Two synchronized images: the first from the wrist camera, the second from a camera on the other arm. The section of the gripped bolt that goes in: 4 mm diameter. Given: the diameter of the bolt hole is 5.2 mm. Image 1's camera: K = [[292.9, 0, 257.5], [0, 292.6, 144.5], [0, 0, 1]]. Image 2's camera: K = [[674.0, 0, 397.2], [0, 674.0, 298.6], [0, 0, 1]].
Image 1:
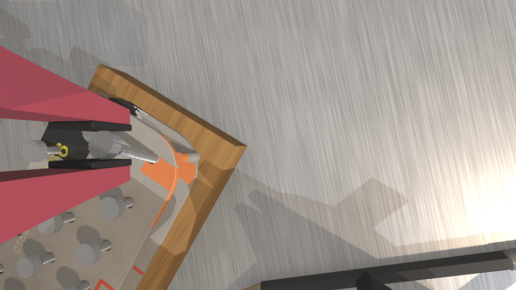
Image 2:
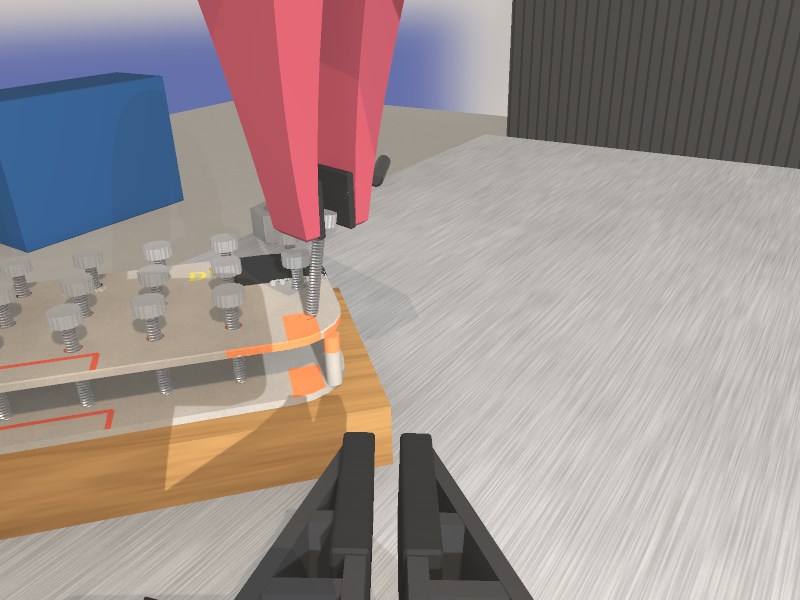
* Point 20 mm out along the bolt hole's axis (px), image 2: (302, 256)
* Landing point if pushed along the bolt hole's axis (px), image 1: (157, 158)
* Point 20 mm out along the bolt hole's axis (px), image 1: (120, 160)
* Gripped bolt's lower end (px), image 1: (155, 159)
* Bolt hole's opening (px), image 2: (307, 315)
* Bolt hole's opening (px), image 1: (152, 158)
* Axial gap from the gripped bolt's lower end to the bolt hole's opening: 2 mm
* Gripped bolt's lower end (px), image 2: (311, 313)

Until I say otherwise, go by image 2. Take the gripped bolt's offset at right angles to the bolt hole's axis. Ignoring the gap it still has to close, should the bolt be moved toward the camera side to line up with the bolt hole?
No
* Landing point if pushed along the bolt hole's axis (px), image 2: (312, 318)
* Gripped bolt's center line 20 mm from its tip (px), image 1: (124, 150)

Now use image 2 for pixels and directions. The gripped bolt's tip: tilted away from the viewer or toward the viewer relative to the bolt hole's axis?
Toward
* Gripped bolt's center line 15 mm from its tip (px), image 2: (316, 266)

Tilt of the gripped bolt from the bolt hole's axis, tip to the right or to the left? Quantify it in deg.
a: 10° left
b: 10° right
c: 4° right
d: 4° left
a

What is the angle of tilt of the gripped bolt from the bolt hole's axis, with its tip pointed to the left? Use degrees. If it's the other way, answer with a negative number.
10
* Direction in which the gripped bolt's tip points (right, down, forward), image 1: [0.21, 0.20, 0.96]
